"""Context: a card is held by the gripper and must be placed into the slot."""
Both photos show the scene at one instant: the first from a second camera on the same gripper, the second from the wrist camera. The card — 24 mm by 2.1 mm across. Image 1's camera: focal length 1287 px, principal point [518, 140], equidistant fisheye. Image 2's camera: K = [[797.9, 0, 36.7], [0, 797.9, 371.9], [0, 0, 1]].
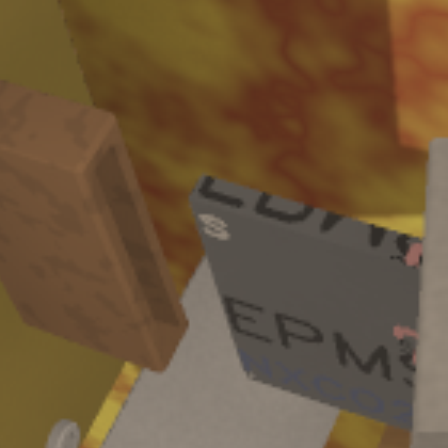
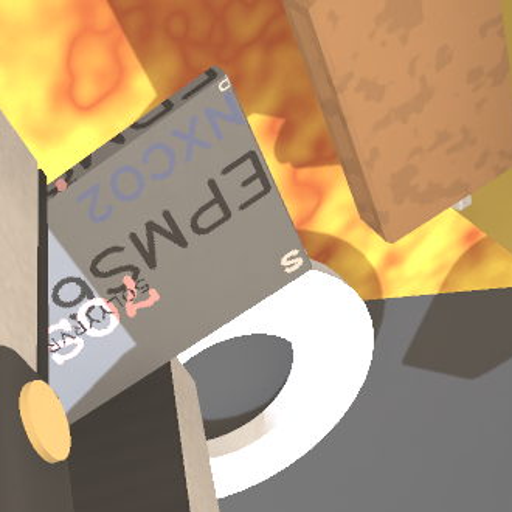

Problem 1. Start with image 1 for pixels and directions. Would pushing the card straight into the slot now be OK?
Yes. It's lined up and straight, so guide it straight in.
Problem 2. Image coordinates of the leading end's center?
[223, 285]
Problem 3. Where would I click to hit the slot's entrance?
[142, 258]
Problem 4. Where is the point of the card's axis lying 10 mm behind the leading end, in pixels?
[350, 326]
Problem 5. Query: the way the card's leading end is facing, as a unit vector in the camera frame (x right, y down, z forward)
[-0.95, -0.25, 0.18]
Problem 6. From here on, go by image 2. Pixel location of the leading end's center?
[269, 176]
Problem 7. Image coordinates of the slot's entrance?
[338, 129]
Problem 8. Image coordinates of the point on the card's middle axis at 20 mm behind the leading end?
[82, 302]
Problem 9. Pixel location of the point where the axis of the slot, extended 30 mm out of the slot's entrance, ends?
[55, 321]
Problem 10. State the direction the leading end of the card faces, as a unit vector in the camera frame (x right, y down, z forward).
[0.82, -0.54, -0.18]
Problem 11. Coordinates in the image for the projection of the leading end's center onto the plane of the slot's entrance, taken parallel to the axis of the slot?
[338, 129]
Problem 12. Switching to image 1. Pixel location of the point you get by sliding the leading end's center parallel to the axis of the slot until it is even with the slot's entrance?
[142, 258]
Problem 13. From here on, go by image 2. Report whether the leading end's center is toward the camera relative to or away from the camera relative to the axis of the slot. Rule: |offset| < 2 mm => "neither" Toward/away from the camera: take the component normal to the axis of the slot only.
neither
